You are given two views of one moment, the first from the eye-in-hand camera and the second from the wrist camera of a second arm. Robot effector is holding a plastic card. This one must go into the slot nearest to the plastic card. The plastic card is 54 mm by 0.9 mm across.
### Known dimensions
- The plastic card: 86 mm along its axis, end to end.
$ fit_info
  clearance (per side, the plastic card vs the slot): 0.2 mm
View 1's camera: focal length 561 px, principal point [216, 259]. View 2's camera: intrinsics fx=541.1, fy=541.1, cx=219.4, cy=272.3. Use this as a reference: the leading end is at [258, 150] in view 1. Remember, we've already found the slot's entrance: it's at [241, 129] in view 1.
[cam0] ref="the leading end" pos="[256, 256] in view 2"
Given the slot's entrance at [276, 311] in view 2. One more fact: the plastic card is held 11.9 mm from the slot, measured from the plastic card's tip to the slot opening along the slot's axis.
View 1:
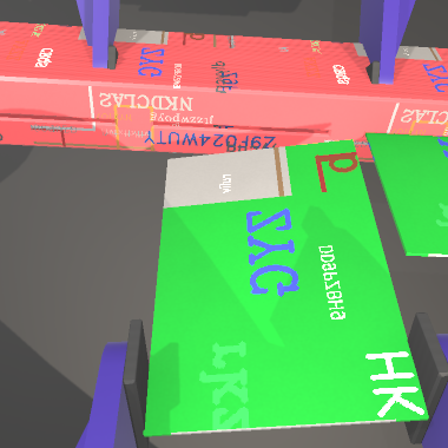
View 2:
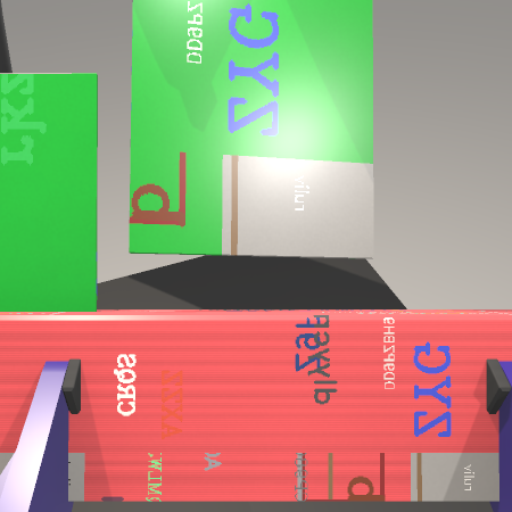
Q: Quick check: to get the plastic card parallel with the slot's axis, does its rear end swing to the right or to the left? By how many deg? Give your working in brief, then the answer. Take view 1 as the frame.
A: Leading end at [258, 150]
50 mm back along its center line: [270, 281]
If it were straight, that would be at [272, 278]
The difference has a component of 2.9 px to the left
At about 4.33 px/mm, that's 2.9 / 4.33 = 0.7 mm
Its rear end leans asin(0.7 / 50) = 1° that way, so its leading end points to the right
Answer: Right, 1°
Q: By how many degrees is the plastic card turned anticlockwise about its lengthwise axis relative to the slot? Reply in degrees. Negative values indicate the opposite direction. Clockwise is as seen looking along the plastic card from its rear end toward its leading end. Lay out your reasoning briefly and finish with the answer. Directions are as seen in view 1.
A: Across its leading end, its midline runs from [172, 159] to [347, 140]
Matched to the slot, that would run from [171, 145] to [345, 154]
So it's rolled about 11° anticlockwise
Answer: 11
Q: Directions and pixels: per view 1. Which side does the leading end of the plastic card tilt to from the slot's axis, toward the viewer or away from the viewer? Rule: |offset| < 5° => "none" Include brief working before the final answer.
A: Leading end at [258, 150]
50 mm back along its center line: [270, 281]
If it were straight, that would be at [272, 278]
The difference has a component of 3.6 px away from the viewer
At about 2.83 px/mm, that's 3.6 / 2.83 = 1.3 mm
Its rear end leans asin(1.3 / 50) = 1° that way, so its leading end points toward the viewer
Answer: none
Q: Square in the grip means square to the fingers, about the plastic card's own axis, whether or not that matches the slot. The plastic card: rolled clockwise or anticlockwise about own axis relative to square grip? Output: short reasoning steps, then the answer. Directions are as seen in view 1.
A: Across its leading end, its midline runs from [172, 159] to [347, 140]
Square in the fingers, that would run from [171, 151] to [346, 148]
So it's rolled about 7° anticlockwise
Answer: Anticlockwise
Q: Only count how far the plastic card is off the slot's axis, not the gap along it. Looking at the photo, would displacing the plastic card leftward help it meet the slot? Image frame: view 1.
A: Yes
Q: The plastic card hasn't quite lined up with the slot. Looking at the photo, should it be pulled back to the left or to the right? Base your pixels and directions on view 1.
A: It should be pulled back to the left.
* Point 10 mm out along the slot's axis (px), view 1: [243, 148]
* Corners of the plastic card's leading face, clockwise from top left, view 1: [172, 158], [347, 139], [347, 141], [173, 160]
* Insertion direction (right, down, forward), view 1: [-0.01, -0.73, 0.69]
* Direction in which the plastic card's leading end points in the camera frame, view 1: [0.00, -0.74, 0.67]
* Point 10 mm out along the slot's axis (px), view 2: [276, 265]
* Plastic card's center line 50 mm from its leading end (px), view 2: [257, 27]
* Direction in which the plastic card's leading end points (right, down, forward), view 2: [-0.01, 1.00, -0.04]
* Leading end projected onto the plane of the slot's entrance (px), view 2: [256, 311]
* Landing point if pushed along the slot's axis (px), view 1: [256, 127]
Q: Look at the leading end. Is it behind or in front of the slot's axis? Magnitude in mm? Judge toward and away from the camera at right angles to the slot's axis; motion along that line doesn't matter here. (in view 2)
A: In front, 1.3 mm
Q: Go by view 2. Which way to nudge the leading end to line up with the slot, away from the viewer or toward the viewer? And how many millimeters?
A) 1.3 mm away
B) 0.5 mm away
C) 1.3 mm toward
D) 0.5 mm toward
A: A
